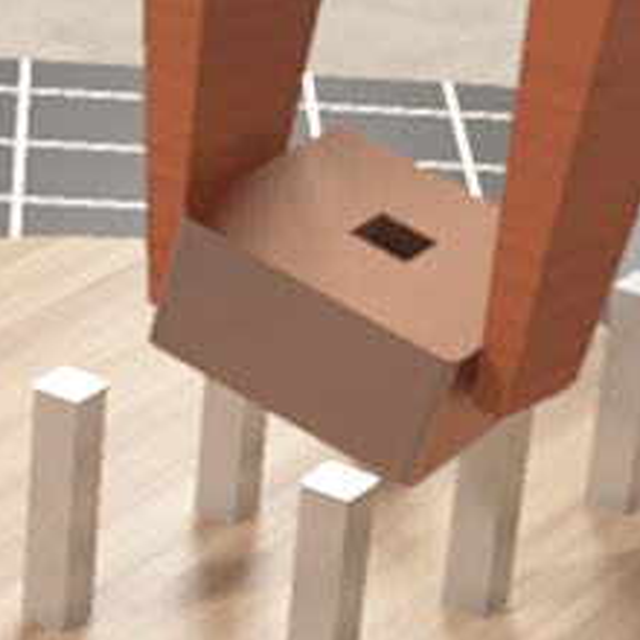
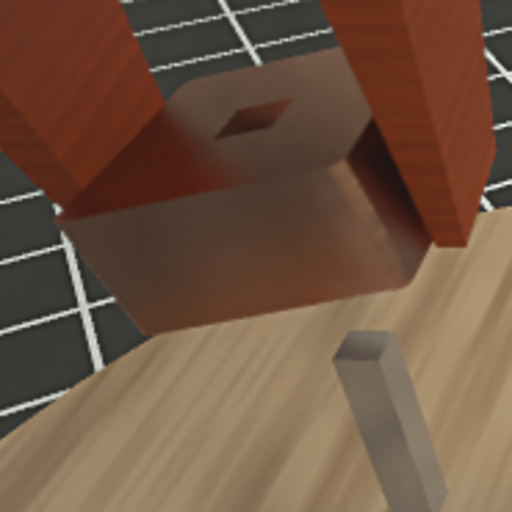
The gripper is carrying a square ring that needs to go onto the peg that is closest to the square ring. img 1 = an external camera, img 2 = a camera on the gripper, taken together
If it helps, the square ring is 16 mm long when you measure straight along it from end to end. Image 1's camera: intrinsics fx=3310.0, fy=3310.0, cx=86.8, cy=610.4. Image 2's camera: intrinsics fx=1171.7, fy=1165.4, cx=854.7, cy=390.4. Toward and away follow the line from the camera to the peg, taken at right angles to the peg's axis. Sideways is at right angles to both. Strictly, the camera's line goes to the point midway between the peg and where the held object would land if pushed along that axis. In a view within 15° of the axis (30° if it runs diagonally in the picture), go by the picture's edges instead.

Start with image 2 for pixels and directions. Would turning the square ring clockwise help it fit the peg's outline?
Yes.

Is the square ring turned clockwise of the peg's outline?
No.

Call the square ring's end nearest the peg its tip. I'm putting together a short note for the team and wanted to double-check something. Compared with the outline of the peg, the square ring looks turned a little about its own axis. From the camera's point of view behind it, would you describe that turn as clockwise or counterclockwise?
Counterclockwise

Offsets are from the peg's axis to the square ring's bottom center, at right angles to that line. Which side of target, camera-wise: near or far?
Far.

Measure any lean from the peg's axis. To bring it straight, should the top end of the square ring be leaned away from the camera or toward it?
Lean it 6 degrees toward the camera.

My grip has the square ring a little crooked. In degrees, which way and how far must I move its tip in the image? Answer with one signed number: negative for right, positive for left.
11°

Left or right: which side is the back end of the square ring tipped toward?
Left

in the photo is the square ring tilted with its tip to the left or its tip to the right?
right
